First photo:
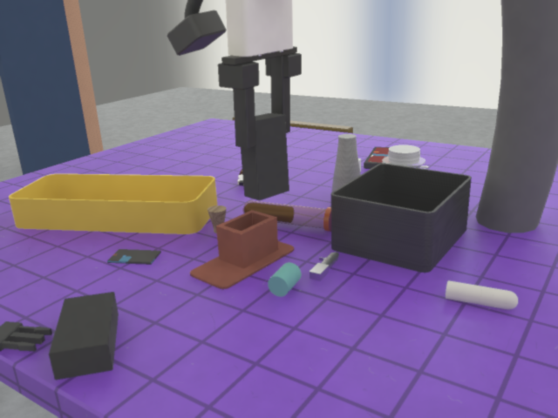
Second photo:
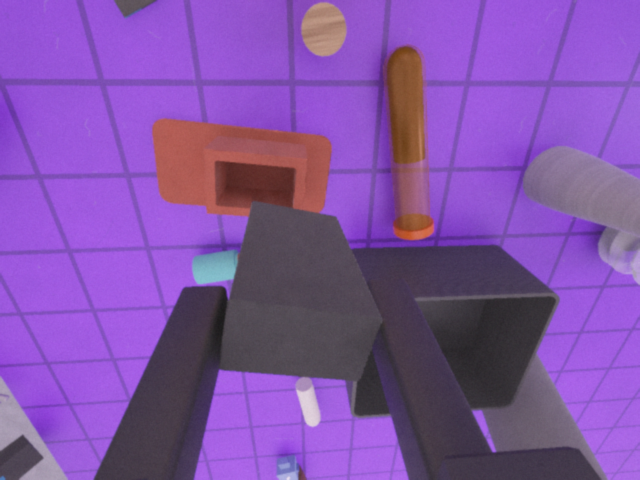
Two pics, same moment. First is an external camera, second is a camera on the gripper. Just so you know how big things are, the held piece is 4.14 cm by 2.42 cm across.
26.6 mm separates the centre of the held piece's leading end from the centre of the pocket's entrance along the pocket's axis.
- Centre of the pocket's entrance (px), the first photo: x=246, y=221
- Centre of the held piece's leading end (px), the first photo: x=267, y=193
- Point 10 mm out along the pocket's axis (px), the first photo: x=246, y=212
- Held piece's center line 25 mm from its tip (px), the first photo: x=265, y=169
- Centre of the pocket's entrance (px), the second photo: x=255, y=187
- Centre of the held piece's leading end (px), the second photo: x=291, y=231
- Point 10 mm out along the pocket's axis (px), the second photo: x=253, y=193
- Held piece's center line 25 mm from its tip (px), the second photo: x=292, y=254
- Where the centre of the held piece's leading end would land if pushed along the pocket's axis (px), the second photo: x=291, y=210
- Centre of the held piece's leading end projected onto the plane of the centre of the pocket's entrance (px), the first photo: x=268, y=217

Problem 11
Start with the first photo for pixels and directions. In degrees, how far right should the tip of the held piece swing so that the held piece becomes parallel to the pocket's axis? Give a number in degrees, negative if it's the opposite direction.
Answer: -1

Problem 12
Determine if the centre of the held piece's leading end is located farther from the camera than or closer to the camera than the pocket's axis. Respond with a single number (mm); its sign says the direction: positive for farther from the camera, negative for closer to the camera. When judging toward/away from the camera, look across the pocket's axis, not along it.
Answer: 6.1

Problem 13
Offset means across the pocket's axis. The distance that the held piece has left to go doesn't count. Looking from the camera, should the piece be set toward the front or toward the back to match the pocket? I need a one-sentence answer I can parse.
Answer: It should be set toward the front.

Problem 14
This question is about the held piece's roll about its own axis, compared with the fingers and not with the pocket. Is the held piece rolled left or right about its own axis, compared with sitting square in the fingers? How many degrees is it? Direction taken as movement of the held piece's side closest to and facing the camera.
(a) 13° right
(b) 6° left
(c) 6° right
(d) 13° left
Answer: d

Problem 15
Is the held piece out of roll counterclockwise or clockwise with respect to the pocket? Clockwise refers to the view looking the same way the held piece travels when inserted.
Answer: Clockwise

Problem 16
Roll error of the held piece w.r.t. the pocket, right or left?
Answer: Left

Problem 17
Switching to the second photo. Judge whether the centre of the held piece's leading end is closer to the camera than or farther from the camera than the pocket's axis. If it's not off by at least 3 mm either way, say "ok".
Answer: Farther
